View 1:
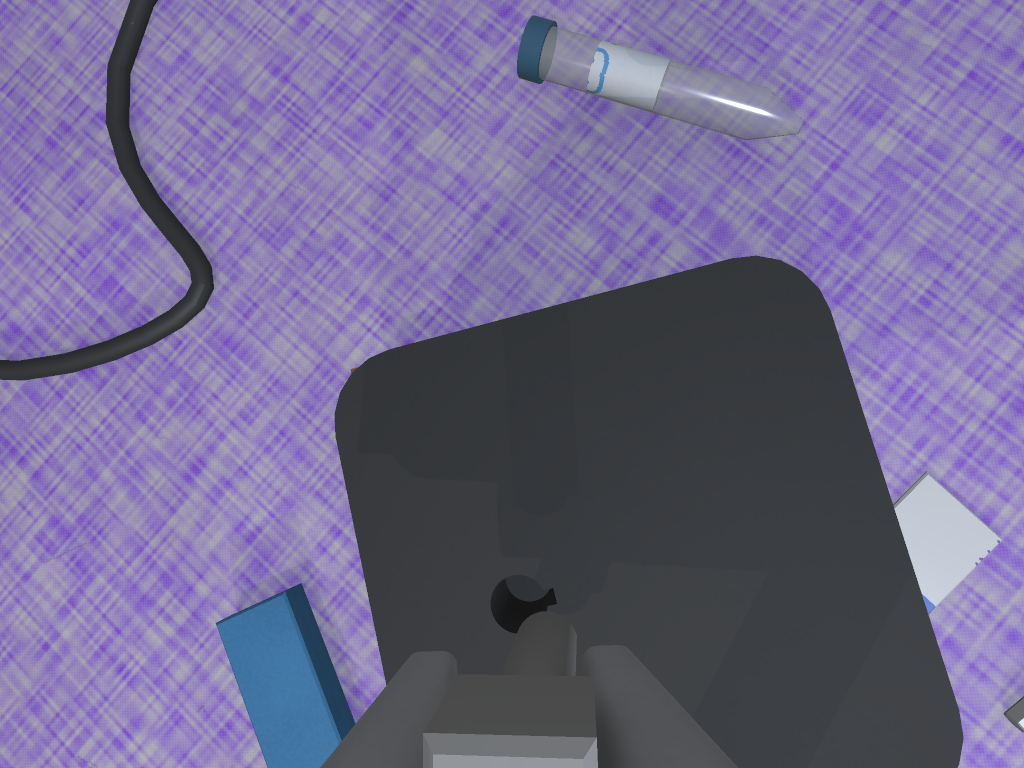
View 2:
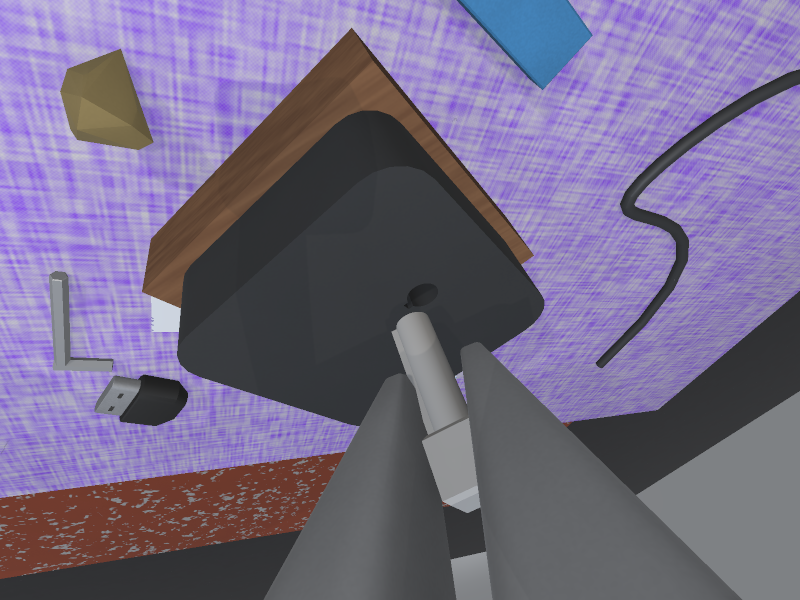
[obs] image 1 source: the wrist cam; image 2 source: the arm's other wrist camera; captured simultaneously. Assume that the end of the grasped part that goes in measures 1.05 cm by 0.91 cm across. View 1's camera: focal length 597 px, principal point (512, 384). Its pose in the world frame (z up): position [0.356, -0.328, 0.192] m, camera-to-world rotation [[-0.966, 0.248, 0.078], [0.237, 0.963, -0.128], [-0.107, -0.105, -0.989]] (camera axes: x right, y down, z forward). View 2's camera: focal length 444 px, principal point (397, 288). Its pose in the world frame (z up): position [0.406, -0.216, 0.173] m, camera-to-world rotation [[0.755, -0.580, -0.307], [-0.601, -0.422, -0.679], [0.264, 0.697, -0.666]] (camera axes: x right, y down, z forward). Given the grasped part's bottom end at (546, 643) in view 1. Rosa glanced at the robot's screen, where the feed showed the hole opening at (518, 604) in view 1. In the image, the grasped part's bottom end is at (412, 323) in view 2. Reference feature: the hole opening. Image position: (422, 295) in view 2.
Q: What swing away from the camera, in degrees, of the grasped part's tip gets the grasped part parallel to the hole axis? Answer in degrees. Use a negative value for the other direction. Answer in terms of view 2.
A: 2
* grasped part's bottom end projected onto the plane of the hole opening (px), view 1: (549, 624)
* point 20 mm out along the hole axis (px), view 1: (503, 644)

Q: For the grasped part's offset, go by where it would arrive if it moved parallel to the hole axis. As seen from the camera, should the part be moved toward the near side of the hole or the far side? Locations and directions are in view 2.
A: far

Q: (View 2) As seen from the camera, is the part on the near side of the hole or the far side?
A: near

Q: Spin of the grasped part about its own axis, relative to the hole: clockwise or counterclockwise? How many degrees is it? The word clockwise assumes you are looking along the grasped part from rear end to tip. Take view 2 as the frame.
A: clockwise, 12°

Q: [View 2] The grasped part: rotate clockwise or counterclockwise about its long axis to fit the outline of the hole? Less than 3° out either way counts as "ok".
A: counterclockwise
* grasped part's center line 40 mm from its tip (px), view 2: (471, 469)
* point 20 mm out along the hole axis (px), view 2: (446, 351)
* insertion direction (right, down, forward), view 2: [-0.26, -0.70, 0.67]
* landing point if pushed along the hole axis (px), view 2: (402, 297)
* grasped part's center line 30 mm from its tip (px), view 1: (528, 736)
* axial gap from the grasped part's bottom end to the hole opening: 10 mm

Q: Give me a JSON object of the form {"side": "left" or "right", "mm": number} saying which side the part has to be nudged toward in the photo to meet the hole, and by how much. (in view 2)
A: {"side": "right", "mm": 5}
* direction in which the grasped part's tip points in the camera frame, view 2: [-0.28, -0.71, 0.65]

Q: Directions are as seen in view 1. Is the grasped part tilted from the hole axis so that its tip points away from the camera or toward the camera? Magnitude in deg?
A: away, 1°
